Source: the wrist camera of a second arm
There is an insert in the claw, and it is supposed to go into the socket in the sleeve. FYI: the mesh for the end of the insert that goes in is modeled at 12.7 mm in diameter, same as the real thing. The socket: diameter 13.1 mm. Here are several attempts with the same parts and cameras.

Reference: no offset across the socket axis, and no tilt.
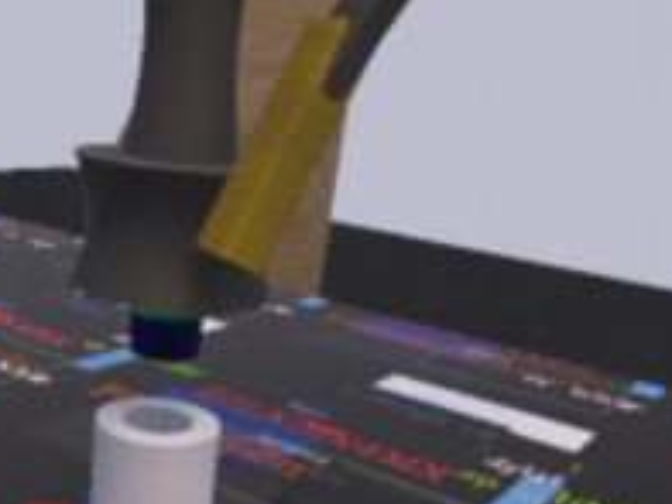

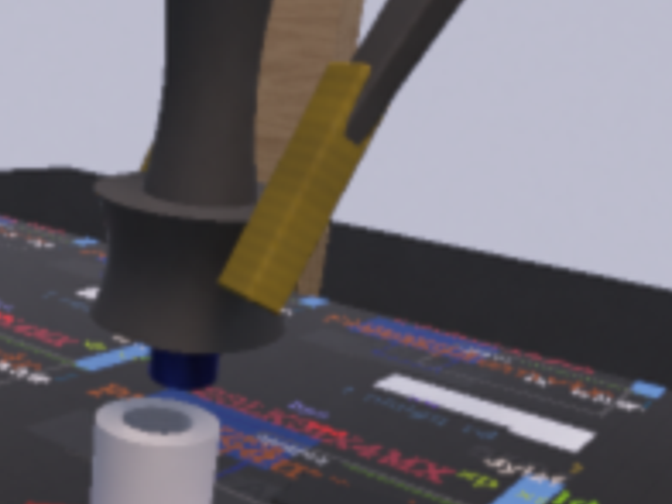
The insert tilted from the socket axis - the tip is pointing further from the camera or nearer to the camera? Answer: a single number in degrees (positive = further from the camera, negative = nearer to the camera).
4

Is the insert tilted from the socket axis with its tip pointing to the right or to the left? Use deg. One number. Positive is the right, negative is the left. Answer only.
0

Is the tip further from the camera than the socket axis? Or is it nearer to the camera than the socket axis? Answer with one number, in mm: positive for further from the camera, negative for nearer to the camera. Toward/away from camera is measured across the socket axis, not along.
2.3
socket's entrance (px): (158, 420)

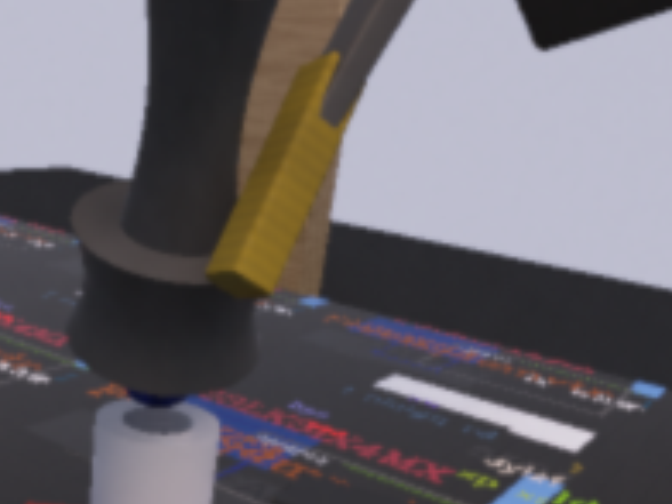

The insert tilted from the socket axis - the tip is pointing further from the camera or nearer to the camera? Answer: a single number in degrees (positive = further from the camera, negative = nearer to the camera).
17

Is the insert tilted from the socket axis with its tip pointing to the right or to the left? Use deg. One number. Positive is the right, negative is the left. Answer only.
-3

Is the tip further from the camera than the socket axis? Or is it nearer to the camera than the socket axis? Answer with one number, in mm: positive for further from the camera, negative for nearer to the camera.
4.2
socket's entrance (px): (158, 420)

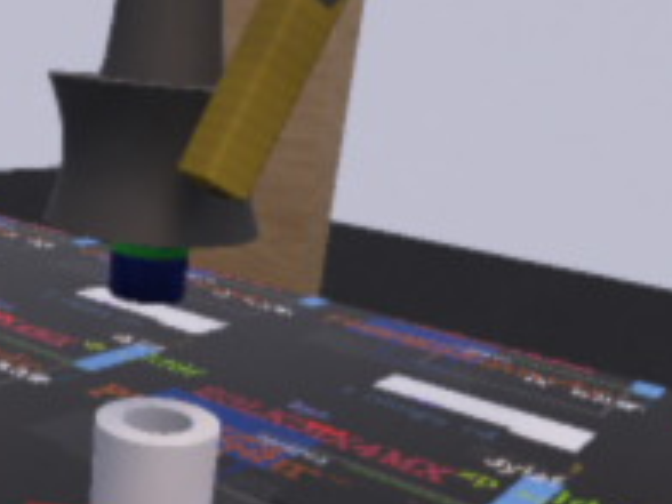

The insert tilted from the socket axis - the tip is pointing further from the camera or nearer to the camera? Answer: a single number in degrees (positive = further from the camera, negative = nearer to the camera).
0

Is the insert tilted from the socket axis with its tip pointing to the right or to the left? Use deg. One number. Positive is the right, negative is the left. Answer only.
0

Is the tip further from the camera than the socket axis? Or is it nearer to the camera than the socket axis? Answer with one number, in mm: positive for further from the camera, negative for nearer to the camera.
-5.8
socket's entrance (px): (158, 420)

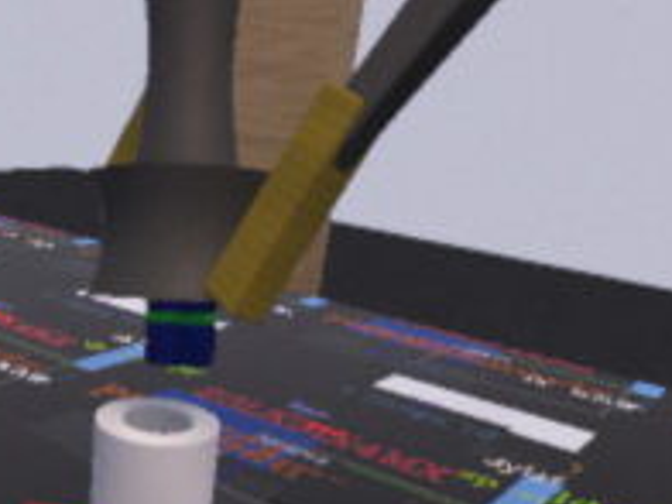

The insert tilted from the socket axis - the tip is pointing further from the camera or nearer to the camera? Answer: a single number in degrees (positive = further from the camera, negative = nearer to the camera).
-13

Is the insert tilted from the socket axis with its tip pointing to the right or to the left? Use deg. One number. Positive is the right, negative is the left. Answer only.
3

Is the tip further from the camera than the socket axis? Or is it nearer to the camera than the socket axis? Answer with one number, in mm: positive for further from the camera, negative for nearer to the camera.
3.6
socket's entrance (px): (158, 420)

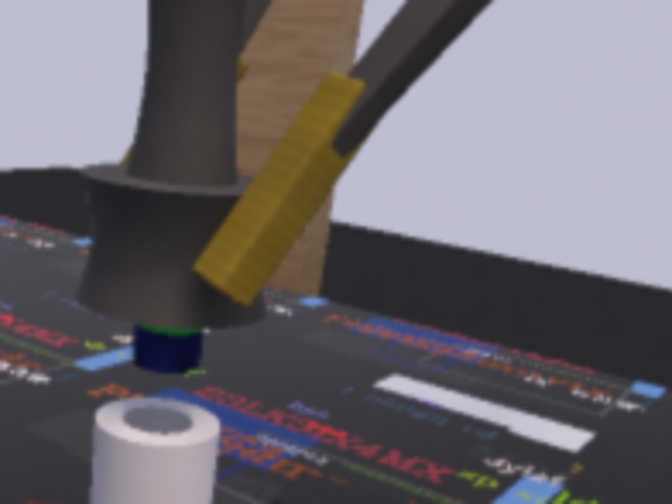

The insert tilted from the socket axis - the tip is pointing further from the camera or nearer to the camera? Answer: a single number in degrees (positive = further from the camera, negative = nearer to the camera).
0

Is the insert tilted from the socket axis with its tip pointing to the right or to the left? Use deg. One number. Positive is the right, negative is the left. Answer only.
0

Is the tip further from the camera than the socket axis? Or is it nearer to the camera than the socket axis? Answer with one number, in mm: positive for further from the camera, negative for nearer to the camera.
4.7
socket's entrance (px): (158, 420)

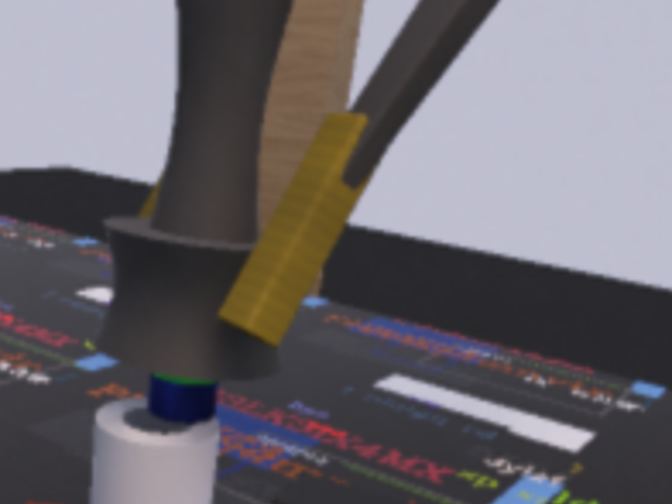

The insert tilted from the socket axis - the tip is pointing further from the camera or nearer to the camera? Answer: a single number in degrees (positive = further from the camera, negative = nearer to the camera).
-4

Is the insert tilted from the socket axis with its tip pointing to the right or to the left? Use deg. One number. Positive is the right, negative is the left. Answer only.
-2

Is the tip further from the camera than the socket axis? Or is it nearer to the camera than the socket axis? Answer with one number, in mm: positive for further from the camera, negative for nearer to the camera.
2.4
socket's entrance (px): (158, 420)

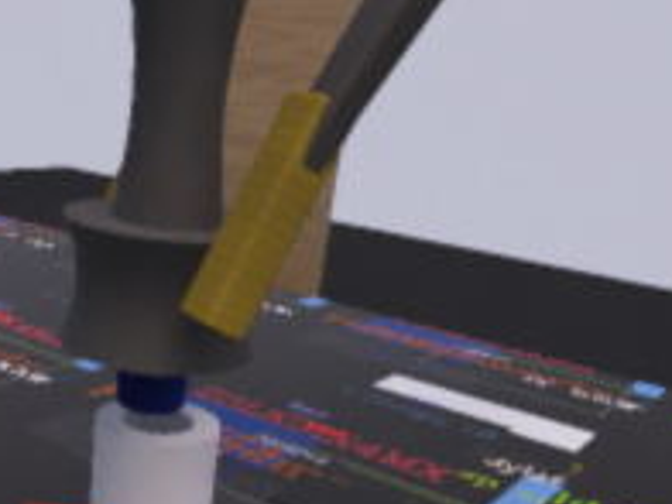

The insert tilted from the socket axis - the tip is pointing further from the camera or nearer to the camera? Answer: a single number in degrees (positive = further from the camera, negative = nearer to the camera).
1

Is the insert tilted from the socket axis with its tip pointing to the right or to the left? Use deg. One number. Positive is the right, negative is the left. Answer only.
-1

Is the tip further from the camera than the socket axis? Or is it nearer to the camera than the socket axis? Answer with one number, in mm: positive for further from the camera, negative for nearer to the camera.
-0.5
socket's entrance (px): (158, 420)
